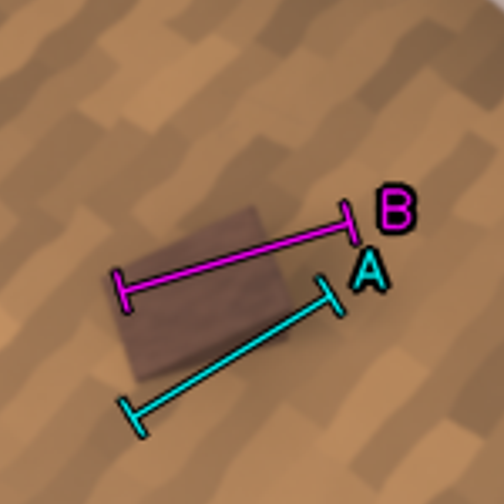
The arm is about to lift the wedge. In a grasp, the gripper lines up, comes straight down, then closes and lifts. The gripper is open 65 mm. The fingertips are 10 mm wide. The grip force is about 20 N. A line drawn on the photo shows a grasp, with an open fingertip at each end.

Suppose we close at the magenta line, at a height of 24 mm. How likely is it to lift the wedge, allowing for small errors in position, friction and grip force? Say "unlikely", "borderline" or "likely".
unlikely
